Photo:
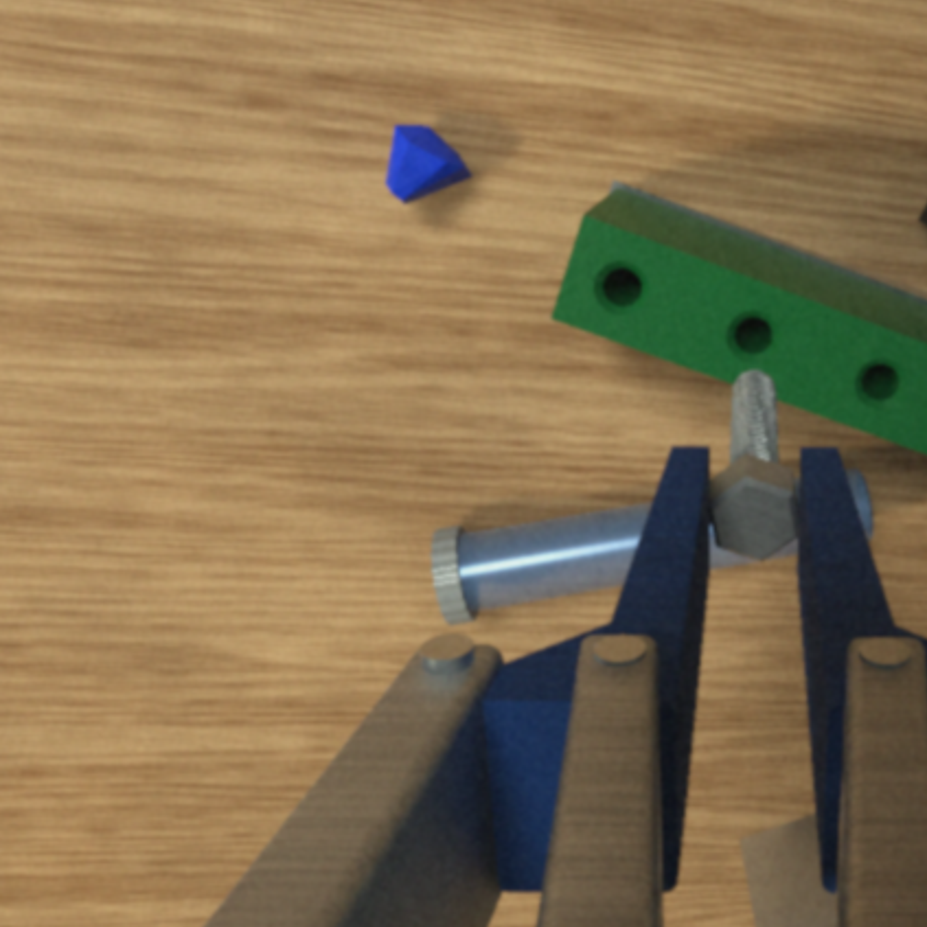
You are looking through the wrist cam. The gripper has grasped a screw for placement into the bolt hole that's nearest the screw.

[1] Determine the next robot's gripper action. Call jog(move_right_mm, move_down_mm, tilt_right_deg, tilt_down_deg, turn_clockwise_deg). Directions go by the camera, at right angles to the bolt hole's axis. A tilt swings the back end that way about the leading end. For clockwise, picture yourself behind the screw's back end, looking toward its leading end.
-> jog(-0.3, -0.7, 0, -7, 0)
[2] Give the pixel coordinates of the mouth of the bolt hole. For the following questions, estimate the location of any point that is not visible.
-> x=753, y=337
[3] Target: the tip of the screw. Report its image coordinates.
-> x=754, y=389
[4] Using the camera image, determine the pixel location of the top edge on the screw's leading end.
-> x=754, y=370
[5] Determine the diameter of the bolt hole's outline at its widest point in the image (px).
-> 39 px
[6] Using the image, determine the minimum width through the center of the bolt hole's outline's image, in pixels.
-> 38 px
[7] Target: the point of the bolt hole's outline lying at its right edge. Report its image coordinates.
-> x=773, y=337
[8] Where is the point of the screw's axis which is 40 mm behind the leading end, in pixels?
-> x=754, y=498
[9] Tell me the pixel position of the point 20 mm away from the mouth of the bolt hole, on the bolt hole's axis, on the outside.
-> x=753, y=361
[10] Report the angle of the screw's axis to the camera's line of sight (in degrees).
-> 23.7°
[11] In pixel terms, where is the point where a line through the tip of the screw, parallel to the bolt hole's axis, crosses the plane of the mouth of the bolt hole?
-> x=755, y=340
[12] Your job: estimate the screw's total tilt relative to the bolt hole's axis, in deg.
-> 7.2°
